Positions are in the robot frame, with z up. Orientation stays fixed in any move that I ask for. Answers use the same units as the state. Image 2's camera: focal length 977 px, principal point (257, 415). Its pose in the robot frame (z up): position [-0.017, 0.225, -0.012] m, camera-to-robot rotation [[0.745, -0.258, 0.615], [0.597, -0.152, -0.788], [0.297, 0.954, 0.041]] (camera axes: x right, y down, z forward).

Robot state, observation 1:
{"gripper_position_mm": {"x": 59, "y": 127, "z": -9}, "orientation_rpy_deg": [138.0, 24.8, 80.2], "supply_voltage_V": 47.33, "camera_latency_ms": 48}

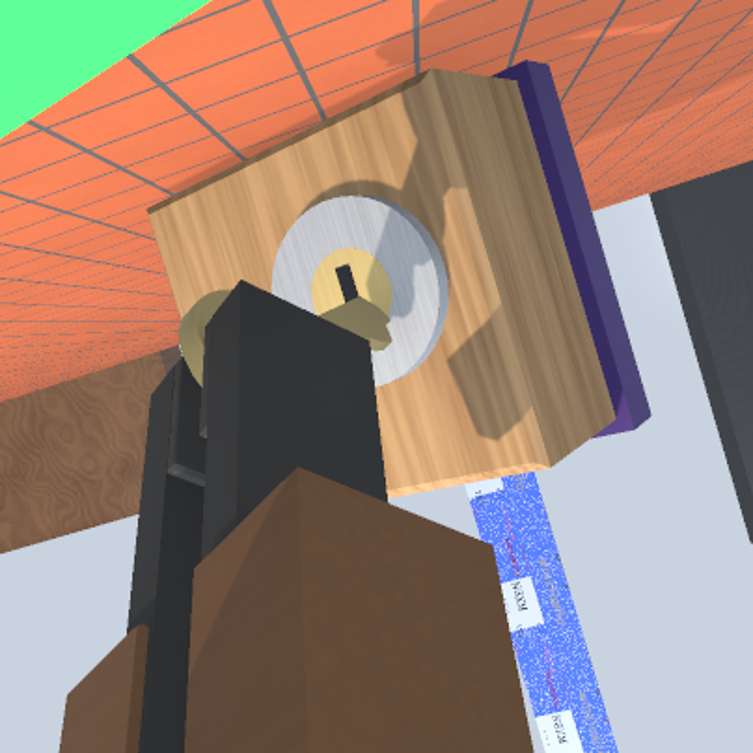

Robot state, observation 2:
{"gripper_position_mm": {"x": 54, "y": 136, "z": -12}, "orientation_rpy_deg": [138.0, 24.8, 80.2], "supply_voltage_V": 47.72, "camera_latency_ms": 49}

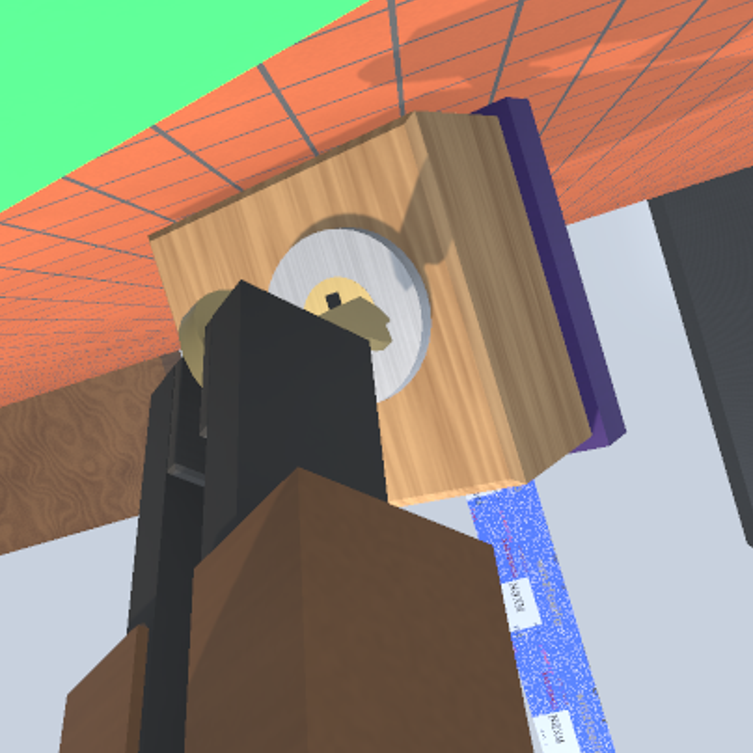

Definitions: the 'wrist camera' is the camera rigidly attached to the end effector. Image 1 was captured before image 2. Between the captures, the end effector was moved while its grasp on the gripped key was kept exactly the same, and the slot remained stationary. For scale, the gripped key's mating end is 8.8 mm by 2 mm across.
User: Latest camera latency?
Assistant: 49 ms
